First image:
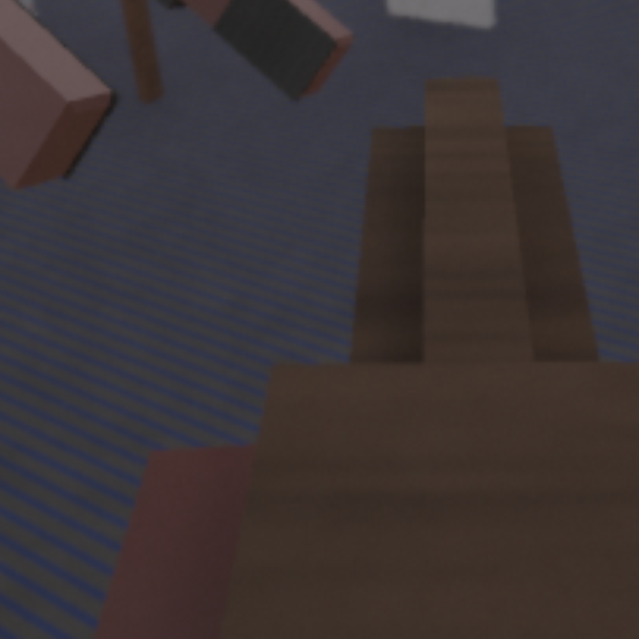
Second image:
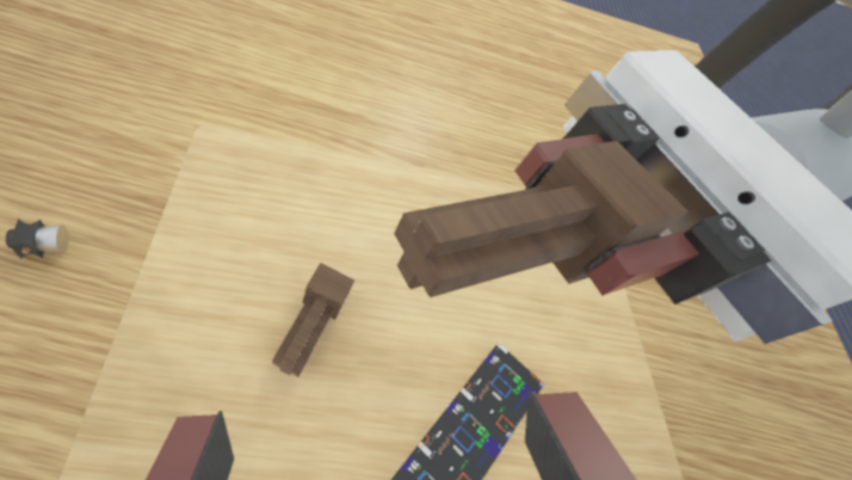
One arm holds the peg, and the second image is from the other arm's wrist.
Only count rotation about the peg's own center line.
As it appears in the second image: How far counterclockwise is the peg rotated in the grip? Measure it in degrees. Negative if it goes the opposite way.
4

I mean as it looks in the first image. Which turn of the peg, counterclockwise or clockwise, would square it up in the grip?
counterclockwise

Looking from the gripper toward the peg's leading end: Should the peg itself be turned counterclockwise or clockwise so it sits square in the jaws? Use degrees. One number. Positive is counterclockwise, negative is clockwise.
4

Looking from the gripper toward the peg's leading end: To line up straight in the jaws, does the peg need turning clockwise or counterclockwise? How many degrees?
counterclockwise, 4°
